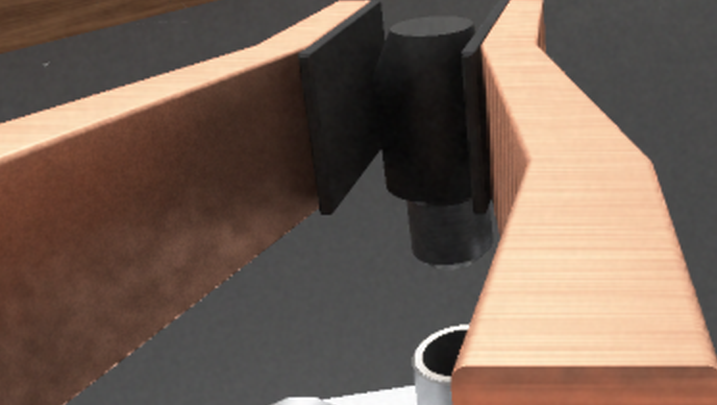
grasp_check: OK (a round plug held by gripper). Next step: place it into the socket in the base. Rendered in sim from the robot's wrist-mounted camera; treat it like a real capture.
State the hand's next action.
It's lined up and straight, so guide it straight in.
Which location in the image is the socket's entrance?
(461, 351)
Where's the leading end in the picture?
(453, 255)
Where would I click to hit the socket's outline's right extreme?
(501, 346)
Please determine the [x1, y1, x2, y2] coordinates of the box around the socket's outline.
[422, 329, 501, 376]
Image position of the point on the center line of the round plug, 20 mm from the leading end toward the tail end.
(442, 141)
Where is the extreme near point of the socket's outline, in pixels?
(463, 376)
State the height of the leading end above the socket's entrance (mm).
19
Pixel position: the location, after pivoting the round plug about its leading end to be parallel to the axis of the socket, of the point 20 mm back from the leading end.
(444, 141)
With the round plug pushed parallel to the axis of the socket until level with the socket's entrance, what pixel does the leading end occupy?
(462, 351)
